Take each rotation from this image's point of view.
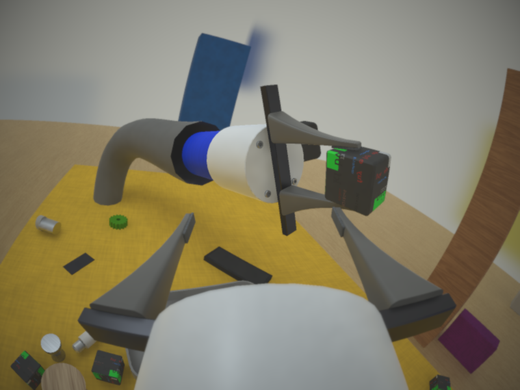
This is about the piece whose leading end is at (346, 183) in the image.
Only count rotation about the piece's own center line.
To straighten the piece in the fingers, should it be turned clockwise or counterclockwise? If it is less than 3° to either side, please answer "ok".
counterclockwise
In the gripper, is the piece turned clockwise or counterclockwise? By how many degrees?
7° clockwise
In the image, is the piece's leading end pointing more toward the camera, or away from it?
toward
